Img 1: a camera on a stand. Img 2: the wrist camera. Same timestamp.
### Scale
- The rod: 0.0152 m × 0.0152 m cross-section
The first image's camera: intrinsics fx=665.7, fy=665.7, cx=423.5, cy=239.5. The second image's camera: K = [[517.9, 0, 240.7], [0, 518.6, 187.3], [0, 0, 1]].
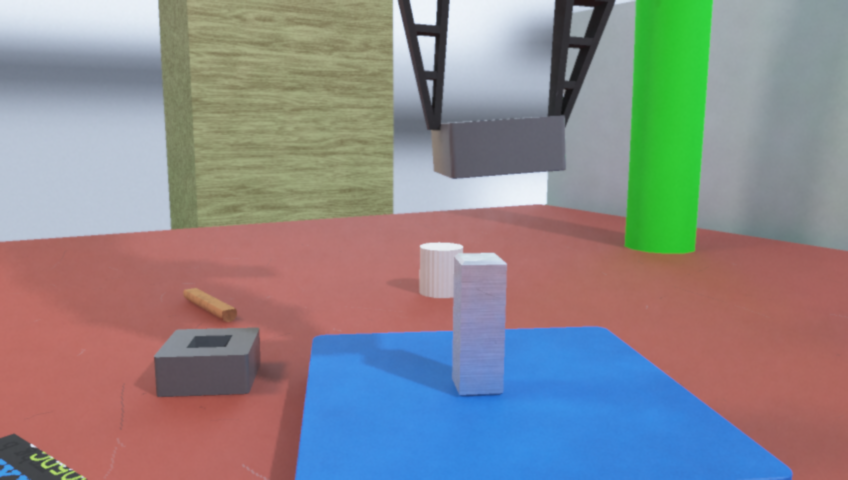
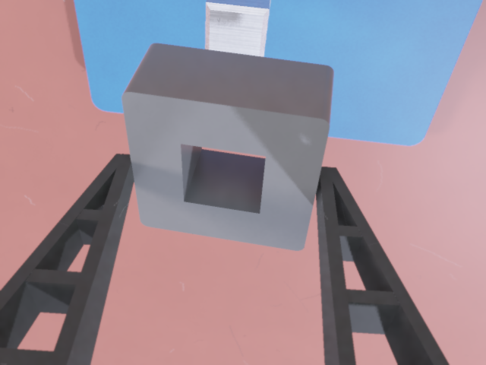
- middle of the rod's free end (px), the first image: (479, 256)
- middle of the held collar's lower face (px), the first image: (495, 170)
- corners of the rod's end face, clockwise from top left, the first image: (457, 253), (493, 253), (502, 260), (464, 260)
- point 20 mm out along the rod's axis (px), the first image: (481, 198)
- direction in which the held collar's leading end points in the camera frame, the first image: [0.06, 0.98, 0.18]
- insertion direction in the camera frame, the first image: [-0.01, 0.99, 0.17]
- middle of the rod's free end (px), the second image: (235, 36)
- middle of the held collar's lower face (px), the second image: (237, 126)
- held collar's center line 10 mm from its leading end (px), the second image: (228, 158)
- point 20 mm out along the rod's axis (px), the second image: (225, 83)
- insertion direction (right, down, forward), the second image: [0.10, -0.72, 0.69]
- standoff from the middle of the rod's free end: 29.5 mm
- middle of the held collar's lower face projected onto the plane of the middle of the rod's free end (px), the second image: (249, 52)
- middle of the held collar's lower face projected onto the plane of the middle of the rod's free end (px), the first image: (493, 258)
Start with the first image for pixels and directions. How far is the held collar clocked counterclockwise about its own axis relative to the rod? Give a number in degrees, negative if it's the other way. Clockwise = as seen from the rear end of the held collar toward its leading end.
1.3
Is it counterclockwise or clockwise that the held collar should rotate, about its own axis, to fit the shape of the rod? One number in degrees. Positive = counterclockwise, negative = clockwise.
-1.3
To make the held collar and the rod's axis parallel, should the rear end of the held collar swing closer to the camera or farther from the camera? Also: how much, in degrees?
0.8° farther
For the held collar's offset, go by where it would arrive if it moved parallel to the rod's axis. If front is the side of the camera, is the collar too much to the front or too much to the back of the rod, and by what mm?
Too much to the front, 3.1 mm.
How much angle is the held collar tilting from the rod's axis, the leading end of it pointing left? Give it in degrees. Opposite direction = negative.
-4.1
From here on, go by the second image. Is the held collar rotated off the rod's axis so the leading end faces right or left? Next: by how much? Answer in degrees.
4.1° right
